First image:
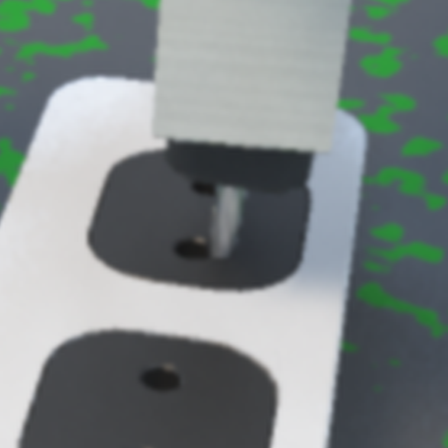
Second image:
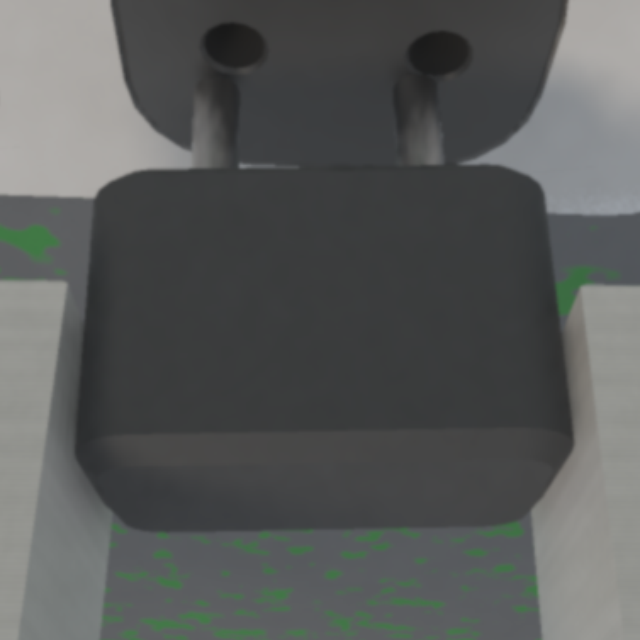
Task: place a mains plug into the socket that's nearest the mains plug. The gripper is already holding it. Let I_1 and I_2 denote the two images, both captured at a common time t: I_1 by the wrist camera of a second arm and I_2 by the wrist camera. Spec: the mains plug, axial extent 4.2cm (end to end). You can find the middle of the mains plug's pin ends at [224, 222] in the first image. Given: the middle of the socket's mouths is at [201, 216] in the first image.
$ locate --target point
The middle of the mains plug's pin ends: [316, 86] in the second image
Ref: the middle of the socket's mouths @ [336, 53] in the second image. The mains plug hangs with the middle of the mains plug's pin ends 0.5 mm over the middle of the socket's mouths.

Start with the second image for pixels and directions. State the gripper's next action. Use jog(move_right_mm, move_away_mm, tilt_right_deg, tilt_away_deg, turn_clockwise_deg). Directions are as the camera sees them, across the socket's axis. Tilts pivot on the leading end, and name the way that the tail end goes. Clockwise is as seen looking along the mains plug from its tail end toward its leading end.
jog(1.9, -3.8, -2, -3, 2)
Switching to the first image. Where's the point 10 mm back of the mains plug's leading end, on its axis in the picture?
[235, 164]
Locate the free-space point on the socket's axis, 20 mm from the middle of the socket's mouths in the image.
[213, 100]
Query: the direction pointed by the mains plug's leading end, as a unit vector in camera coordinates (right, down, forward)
[-0.07, 0.80, 0.59]
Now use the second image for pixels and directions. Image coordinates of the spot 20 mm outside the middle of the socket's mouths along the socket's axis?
[335, 230]
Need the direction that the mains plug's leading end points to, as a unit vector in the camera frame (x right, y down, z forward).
[-0.02, -0.93, 0.37]
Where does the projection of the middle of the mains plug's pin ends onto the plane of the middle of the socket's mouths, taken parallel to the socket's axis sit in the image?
[316, 82]
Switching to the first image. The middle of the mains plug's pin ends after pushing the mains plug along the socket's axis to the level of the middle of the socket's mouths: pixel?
[224, 225]
